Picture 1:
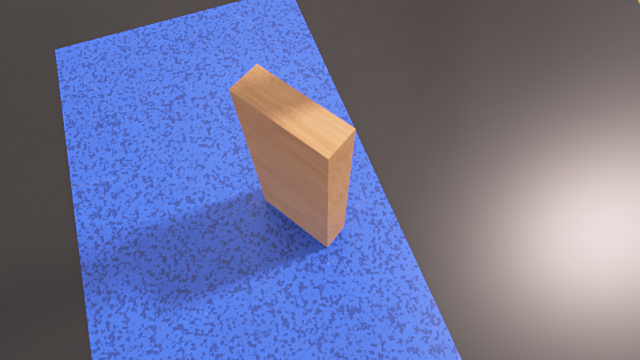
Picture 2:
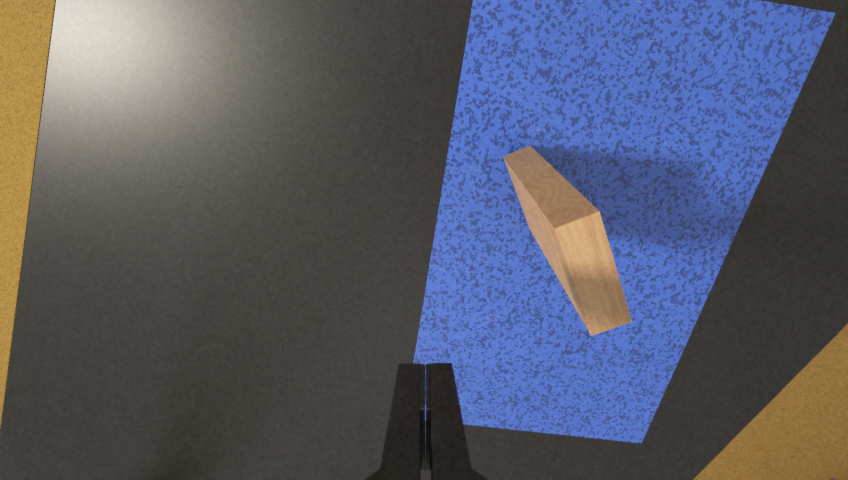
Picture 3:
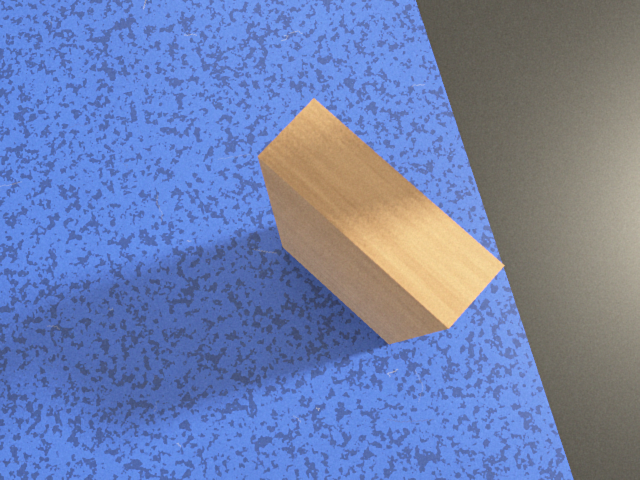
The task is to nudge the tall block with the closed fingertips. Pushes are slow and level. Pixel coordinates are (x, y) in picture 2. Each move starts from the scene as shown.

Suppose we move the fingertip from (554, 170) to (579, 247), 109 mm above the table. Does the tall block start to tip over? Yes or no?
Yes

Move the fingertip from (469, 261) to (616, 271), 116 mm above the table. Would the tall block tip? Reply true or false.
true
